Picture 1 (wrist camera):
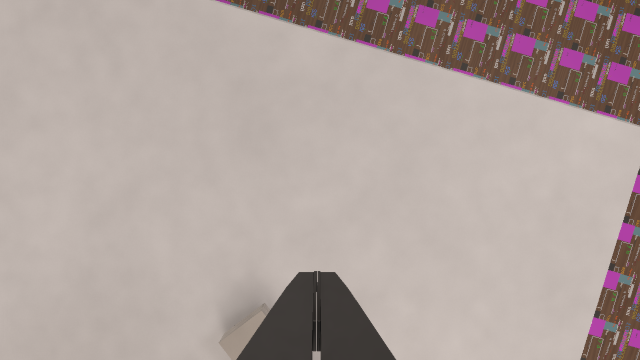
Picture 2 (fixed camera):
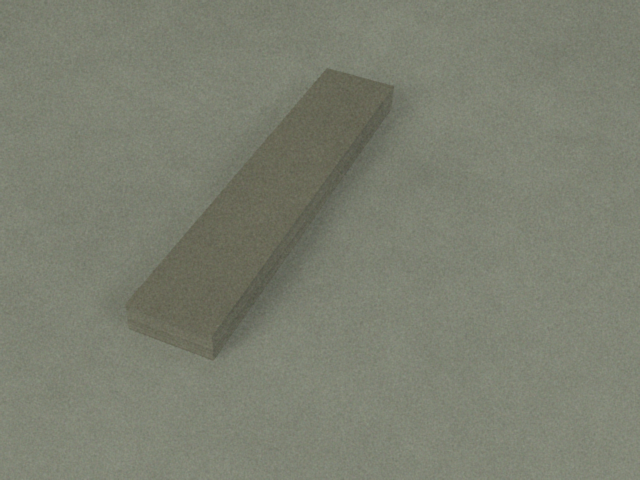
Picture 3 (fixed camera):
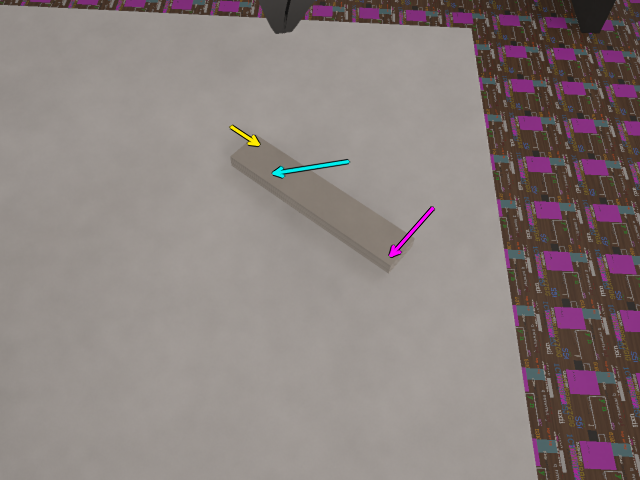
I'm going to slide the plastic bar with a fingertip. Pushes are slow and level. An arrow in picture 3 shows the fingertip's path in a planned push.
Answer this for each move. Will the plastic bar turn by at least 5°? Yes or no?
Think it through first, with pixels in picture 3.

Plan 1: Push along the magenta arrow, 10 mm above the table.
Center of mass: (318, 200)
Path: (432, 208) to (391, 255)
Looking along the push, its line passes 95 mm left of the center of mass.
Pushing on the left turns it clockwise.
Answer: Yes
